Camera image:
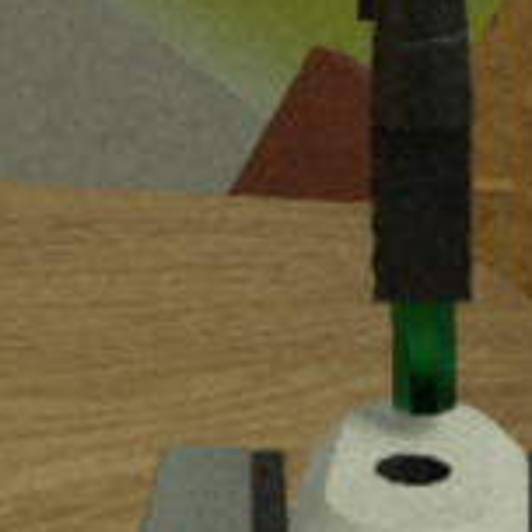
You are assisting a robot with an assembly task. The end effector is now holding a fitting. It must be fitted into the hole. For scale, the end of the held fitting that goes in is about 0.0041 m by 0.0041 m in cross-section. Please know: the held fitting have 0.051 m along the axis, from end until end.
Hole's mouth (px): (412, 469)
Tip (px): (424, 403)
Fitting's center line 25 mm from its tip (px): (420, 23)
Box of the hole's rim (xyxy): [373, 453, 451, 486]
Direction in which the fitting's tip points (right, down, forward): [0.04, 0.97, 0.24]
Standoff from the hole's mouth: 2.1 mm
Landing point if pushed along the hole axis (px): (423, 433)
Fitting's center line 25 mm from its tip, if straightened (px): (434, 20)
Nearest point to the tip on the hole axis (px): (413, 438)
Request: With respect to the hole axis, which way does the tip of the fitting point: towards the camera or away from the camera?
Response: Away
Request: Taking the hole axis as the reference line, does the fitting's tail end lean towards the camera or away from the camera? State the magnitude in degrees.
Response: Towards, 2°
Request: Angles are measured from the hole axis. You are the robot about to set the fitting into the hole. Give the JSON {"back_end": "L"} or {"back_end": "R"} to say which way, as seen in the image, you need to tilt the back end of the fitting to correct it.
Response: {"back_end": "R"}
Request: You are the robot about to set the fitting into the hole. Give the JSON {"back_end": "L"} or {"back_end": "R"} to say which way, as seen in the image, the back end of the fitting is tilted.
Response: {"back_end": "L"}
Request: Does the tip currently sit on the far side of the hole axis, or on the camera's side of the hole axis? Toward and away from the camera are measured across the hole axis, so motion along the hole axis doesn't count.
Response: Far side
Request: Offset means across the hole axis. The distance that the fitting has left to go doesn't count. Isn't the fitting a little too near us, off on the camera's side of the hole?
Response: No
